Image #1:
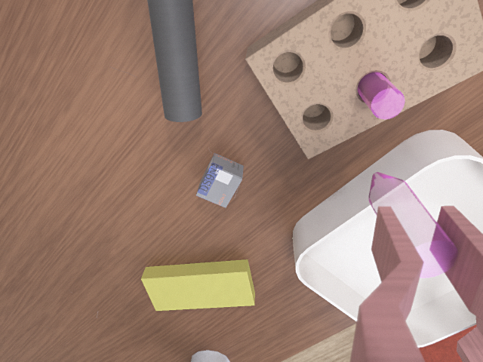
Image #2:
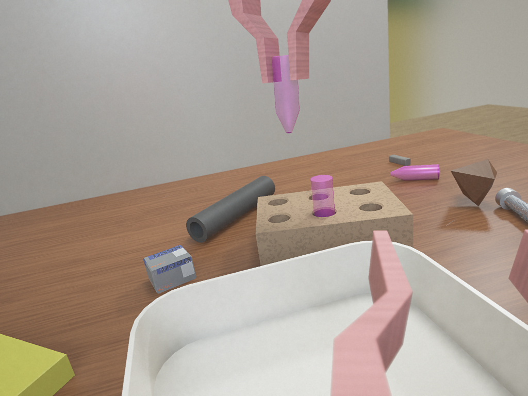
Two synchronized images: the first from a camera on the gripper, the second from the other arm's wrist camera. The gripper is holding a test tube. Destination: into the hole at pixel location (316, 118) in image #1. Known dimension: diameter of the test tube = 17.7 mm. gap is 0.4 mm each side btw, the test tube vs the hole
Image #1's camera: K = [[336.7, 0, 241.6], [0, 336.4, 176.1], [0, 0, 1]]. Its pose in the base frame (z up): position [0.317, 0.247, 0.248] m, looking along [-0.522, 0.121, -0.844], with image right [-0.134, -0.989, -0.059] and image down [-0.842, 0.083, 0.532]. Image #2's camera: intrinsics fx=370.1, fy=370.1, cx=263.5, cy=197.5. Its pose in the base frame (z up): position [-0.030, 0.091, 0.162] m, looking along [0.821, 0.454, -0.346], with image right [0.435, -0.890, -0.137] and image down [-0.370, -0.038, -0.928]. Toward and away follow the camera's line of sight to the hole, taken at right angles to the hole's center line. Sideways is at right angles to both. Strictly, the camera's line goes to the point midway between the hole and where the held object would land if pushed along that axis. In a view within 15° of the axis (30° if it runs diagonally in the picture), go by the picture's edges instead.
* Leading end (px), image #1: [376, 175]
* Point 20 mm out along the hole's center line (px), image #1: [321, 130]
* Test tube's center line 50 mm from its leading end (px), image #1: [424, 251]
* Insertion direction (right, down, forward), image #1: [0.06, -0.53, 0.84]
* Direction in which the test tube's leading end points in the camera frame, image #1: [0.00, -0.53, 0.85]
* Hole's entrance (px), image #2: [278, 217]
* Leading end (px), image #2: [289, 132]
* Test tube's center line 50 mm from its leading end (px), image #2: [284, 62]
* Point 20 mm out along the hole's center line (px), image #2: [275, 195]
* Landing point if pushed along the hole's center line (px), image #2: [299, 219]
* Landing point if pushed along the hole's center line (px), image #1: [346, 117]

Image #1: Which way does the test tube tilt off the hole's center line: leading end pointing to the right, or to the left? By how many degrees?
Left, 3°

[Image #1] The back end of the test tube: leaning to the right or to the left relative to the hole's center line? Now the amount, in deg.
Right, 3°

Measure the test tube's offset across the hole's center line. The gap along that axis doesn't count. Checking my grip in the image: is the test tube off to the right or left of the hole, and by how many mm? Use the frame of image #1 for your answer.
Right, 17 mm

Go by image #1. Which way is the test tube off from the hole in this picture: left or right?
right
